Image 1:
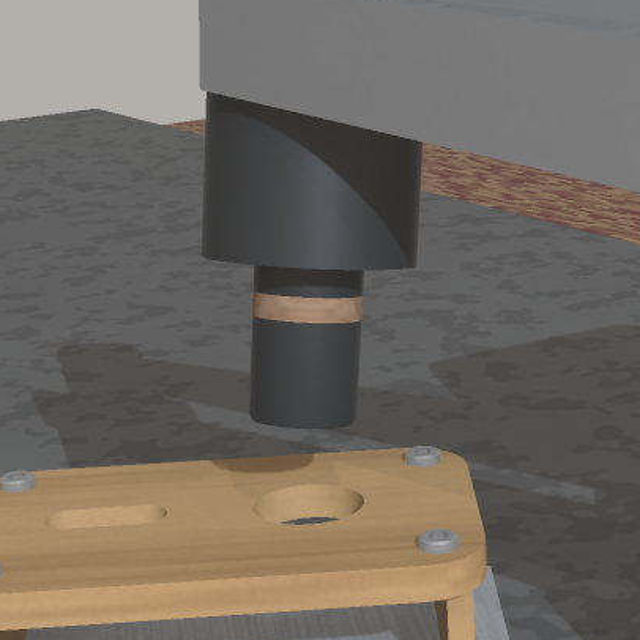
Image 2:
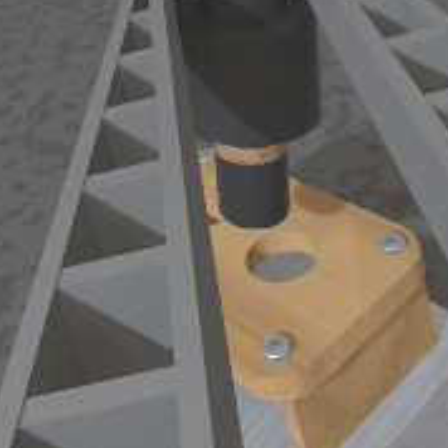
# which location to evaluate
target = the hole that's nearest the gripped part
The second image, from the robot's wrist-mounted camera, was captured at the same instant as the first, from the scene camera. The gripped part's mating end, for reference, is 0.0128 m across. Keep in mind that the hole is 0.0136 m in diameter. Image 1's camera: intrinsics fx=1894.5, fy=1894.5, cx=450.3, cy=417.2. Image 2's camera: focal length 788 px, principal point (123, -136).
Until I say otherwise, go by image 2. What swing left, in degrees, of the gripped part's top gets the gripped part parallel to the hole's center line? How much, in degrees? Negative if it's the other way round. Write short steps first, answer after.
Bottom at (254, 208)
30 mm back along its center line: (244, 50)
If it were straight, that would be at (212, 55)
The difference has a component of 32.9 px right
At about 5.82 px/mm, that's 32.9 / 5.82 = 5.7 mm
Its top leans asin(5.7 / 30) = 11° that way, so its bottom points left
Answer: 11
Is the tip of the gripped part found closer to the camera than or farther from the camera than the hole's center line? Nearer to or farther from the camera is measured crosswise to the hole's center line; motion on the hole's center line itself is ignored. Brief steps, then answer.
Image 2: bottom at (254, 208), hole at (281, 255)
Image 1: bottom at (302, 420), hole at (308, 504)
Let g be the gap along the axis, d the offset away from image 2's camera, and s the offset to the right in image 2
s ≈ -2.4 mm
In image 2 it looks 8.2 mm out along the axis: 0.8 g + 0.6 d + 0.01 s = 8.2
In image 1 it looks 0.0 mm across the axis (right is positive): -0.81 d + 0.59 s = 0.0
Solving: g = 11.6 mm, d = -1.7 mm
Answer: closer
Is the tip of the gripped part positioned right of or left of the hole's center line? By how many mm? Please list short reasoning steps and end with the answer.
Bottom at (254, 208), hole at (281, 255)
Gap along the axis ≈ 11.7 mm
Pushed straight in, it lands at (270, 265)
Its miss has a component of 13.5 px left
Scale that way ≈ 5.52 px/mm
Offset = 13.5 / 5.52 = 2.4 mm
Answer: 2.4 mm left
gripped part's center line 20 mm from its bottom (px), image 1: (309, 250)
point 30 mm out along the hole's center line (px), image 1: (292, 263)
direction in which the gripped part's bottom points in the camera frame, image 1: [-0.05, 0.99, 0.15]
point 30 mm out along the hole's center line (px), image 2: (241, 108)
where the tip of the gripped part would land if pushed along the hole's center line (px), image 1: (309, 512)
